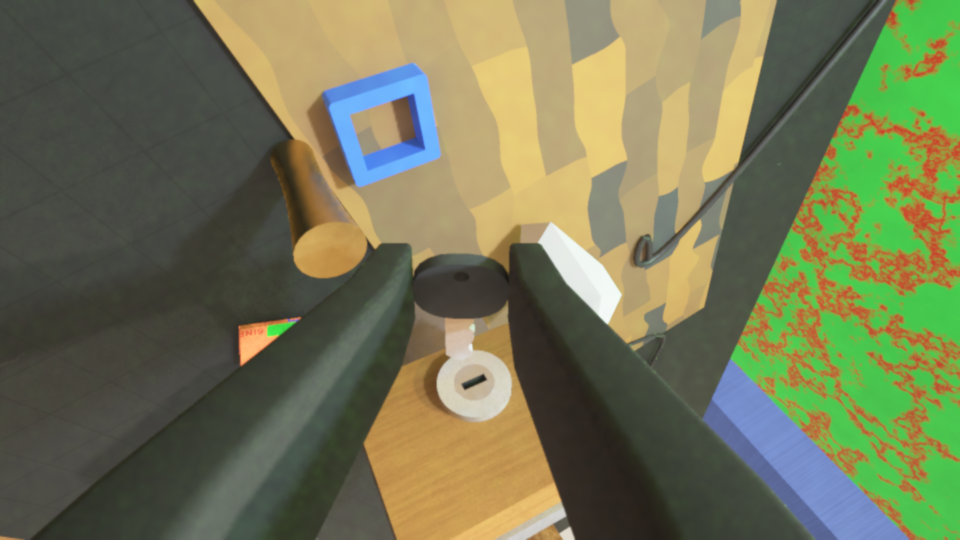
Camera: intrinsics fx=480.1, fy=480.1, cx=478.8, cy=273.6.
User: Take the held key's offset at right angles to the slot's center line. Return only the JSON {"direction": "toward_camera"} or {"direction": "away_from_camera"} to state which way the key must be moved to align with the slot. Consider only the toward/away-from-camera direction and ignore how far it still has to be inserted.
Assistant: {"direction": "away_from_camera"}

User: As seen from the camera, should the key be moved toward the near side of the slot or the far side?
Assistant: far

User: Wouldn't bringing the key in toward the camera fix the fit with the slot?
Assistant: No

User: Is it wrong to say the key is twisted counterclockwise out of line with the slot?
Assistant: Yes

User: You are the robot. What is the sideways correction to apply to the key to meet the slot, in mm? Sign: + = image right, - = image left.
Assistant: +4.6 mm

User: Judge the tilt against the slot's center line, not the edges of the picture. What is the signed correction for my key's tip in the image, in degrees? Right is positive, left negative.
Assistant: 2°

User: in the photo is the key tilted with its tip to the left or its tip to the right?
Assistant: left

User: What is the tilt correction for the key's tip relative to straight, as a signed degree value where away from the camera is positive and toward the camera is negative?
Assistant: -6°

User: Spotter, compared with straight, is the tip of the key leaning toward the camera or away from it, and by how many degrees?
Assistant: Away from the camera, 6°

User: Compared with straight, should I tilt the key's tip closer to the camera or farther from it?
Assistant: Closer to the camera.
